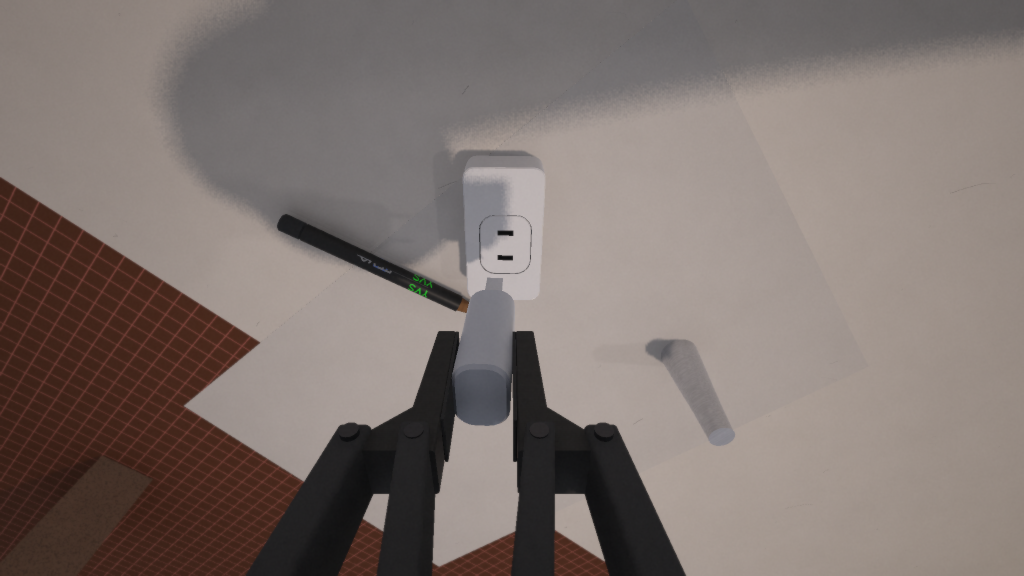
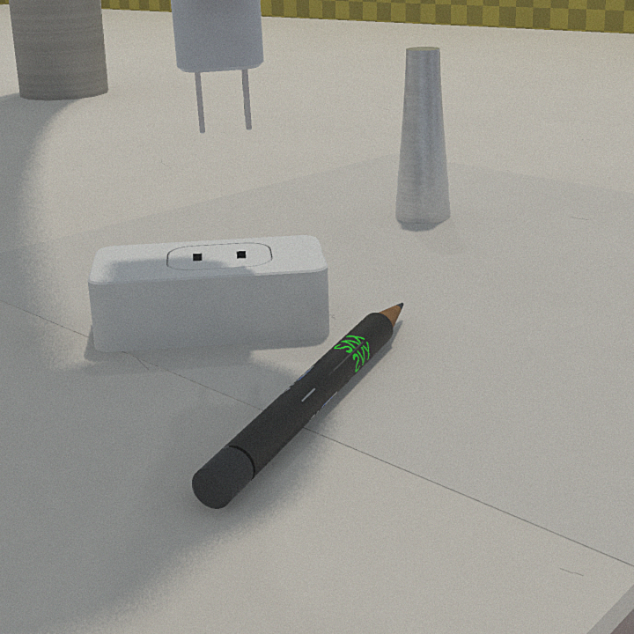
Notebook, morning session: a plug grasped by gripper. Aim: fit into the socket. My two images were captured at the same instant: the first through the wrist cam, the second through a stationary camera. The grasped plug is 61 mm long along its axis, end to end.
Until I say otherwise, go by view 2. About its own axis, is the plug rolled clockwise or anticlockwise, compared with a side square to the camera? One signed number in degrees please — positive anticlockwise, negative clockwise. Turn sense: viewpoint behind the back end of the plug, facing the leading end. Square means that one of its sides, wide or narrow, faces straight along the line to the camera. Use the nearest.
1

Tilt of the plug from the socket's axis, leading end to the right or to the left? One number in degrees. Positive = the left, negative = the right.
-1

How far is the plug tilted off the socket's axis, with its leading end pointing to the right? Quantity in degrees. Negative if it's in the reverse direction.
1

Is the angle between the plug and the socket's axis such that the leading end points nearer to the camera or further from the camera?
further

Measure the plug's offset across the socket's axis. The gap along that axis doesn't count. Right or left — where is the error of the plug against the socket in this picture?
Right

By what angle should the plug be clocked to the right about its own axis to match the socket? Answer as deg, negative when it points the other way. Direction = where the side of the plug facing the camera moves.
-1

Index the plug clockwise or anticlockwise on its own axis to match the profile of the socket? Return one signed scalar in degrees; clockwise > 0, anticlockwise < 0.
1

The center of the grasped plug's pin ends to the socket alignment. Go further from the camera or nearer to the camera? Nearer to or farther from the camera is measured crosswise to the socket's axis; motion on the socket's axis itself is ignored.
further

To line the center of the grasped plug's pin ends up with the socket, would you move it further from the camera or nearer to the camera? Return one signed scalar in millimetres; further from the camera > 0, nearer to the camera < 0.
4
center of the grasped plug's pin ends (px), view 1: (495, 293)
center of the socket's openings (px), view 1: (505, 245)
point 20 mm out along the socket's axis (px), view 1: (504, 264)
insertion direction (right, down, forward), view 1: [0.00, -0.51, 0.86]
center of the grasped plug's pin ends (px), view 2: (225, 129)
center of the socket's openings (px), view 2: (219, 255)
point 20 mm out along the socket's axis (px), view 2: (215, 188)
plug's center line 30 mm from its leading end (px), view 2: (216, 18)
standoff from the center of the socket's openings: 37 mm
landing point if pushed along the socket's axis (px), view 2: (233, 258)
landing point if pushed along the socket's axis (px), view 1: (497, 253)
